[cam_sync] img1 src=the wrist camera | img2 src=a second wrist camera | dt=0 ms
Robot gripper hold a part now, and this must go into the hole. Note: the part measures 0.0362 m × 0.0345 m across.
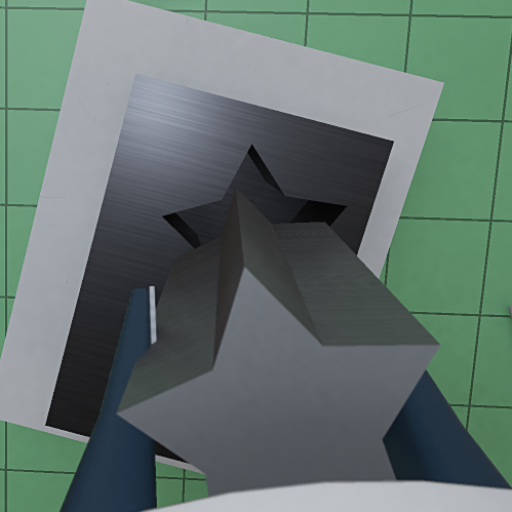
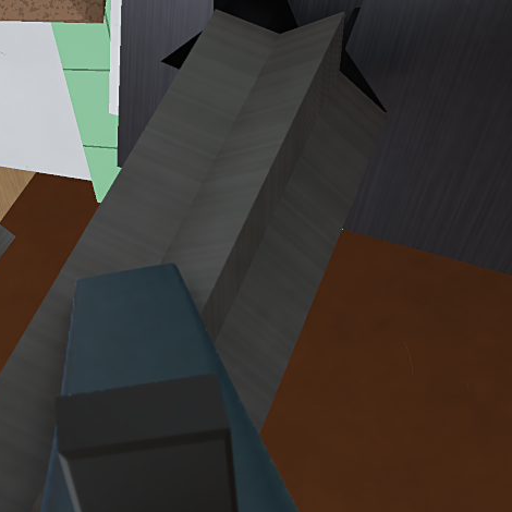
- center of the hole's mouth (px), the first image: [254, 240]
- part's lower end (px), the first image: [254, 264]
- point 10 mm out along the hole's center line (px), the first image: [259, 247]
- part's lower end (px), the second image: [284, 82]
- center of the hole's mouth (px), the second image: [274, 53]
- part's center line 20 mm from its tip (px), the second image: [248, 154]
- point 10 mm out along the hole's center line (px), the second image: [257, 83]
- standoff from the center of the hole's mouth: 8.4 mm
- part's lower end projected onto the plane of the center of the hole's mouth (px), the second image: [297, 57]
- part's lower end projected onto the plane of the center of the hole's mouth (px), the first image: [250, 257]
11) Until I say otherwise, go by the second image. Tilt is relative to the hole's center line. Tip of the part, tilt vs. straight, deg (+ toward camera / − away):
4.8°
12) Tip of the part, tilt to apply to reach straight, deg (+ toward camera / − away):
-4.8°
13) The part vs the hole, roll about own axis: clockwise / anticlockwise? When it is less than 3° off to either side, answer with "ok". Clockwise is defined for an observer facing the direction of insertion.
anticlockwise
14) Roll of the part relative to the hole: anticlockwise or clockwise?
anticlockwise
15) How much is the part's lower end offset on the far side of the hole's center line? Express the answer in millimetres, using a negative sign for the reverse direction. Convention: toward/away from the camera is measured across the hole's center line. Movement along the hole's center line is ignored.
-1.4
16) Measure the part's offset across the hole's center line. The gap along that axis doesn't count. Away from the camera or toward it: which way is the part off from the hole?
toward
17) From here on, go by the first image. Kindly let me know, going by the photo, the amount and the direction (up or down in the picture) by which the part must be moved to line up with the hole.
Up, 4.3 mm
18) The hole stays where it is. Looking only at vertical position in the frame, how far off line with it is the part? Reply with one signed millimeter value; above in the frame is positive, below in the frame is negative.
-4.3 mm
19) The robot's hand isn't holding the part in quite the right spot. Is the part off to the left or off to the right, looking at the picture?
It's off to the left.
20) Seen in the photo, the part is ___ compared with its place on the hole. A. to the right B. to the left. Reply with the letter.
B
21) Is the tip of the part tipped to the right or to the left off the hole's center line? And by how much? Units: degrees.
4.7° right
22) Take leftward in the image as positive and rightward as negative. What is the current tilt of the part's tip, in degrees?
-4.7°
